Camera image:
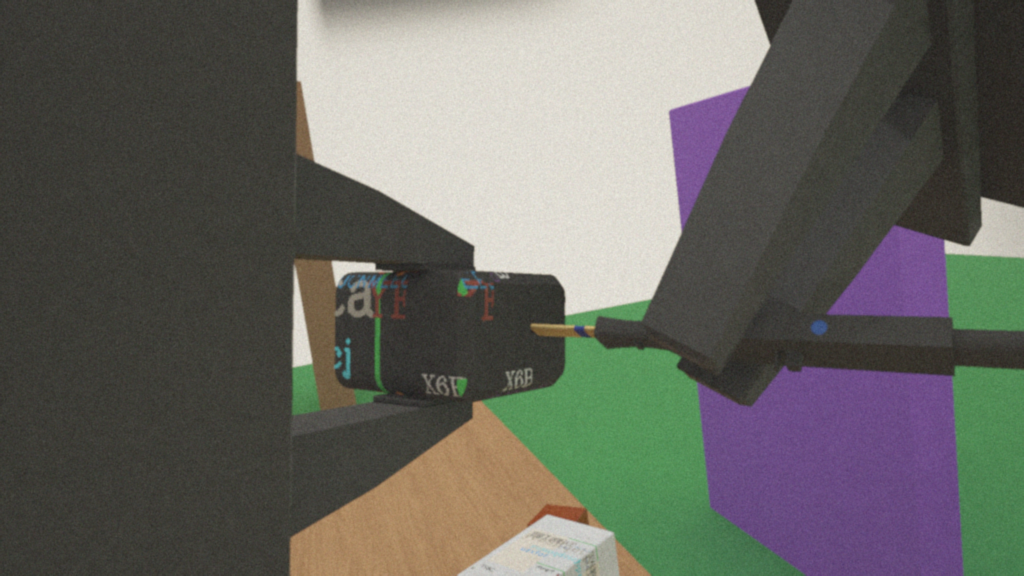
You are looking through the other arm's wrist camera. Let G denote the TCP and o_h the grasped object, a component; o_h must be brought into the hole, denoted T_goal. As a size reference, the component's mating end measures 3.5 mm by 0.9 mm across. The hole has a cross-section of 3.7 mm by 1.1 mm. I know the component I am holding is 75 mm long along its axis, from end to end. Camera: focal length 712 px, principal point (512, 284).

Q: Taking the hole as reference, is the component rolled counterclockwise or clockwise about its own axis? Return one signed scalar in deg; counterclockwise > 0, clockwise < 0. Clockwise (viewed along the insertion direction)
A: -25
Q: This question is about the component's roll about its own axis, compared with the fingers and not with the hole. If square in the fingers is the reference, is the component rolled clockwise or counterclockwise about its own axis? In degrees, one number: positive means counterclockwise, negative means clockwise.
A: 0
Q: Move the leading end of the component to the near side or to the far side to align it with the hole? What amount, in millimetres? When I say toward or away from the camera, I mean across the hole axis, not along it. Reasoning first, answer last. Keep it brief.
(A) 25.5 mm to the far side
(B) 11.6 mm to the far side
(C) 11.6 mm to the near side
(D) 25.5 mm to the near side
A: Tip at (535, 329), hole at (535, 330)
Gap along the axis ≈ 7.3 mm
Pushed straight in, it lands at (499, 328)
Its miss has a component of 35.4 px to the near side
Scale that way ≈ 3.05 px/mm
Offset = 35.4 / 3.05 = 11.6 mm
=> B
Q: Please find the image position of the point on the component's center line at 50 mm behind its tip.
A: (863, 343)
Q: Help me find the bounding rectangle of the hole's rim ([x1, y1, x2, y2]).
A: [530, 327, 540, 333]
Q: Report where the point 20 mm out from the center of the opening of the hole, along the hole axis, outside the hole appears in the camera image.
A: (633, 334)
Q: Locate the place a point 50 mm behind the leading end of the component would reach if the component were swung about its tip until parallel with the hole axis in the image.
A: (863, 343)
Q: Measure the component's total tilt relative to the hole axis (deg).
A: 0 deg
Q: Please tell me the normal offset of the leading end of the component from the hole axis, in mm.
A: 11.6 mm
